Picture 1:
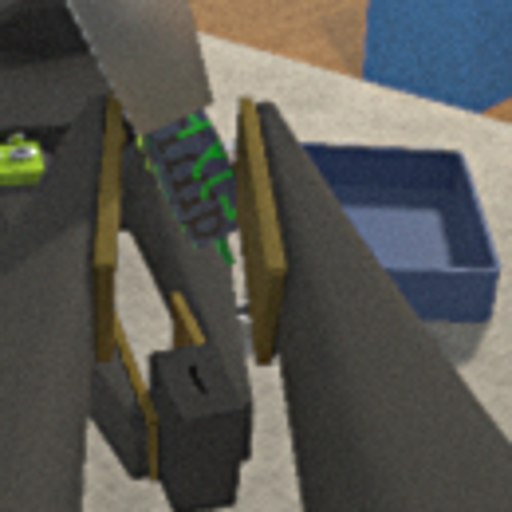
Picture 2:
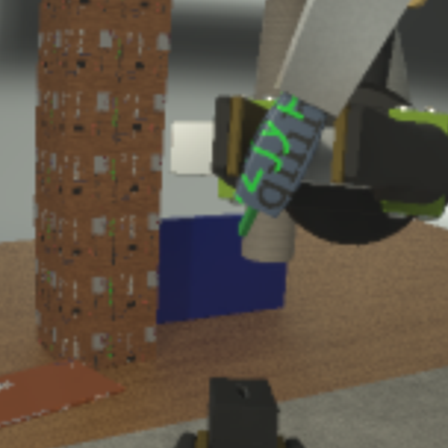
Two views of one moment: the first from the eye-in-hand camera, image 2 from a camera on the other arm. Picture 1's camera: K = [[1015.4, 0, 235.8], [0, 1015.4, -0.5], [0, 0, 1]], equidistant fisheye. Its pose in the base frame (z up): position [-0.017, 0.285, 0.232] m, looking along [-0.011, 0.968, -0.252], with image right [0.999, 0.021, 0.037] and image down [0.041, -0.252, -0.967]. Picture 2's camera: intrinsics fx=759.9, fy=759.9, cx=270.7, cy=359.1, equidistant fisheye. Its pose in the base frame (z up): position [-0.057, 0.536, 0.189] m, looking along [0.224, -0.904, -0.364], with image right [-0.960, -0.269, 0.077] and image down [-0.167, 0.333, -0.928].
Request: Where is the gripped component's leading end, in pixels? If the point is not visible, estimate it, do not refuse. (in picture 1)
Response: (225, 254)

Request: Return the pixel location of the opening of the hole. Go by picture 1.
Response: (197, 379)

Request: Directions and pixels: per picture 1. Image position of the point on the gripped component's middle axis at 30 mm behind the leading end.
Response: (154, 73)

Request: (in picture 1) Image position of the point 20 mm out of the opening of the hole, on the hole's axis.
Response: (204, 282)

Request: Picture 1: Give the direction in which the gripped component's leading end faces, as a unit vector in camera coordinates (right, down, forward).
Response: [0.30, 0.89, 0.34]

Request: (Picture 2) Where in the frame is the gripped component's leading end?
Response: (242, 232)

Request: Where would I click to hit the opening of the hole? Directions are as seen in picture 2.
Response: (242, 391)

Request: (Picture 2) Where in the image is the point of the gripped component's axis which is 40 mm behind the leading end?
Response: (343, 23)

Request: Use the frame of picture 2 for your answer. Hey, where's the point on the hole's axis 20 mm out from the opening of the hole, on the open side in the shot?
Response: (249, 278)

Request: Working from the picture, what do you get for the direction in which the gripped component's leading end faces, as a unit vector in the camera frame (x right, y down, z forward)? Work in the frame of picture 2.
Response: [-0.42, 0.85, 0.31]

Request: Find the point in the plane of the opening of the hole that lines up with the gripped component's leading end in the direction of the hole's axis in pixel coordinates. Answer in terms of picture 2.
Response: (232, 385)

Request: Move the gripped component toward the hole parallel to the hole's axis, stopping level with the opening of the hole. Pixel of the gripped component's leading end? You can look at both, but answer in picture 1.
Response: (213, 392)

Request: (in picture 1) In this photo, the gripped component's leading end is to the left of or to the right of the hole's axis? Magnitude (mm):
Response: Right, 2.7 mm

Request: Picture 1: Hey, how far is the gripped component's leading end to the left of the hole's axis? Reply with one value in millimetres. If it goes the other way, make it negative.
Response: -2.7

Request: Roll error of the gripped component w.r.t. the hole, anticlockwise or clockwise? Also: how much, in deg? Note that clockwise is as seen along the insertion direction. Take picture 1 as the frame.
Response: Unclear from this view: probably between 15 degrees clockwise and 15 degrees anticlockwise. A closer look or another angle would help.

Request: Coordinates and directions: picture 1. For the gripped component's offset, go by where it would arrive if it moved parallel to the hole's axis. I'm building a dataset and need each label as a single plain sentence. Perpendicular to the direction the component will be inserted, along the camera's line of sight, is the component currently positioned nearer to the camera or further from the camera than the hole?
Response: It is positioned nearer to the camera.

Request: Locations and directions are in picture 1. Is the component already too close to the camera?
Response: Yes

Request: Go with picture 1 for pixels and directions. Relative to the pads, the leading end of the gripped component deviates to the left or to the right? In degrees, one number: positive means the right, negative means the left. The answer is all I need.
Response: 22

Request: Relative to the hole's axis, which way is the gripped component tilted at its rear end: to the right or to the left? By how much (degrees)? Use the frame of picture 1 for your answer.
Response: Left, 22 degrees

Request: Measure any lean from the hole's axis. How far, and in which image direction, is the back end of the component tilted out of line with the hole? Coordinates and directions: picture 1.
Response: 22° to the left

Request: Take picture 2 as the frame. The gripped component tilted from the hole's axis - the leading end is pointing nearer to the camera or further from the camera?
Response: Further

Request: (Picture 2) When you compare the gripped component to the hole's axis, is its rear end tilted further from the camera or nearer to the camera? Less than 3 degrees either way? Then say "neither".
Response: Nearer
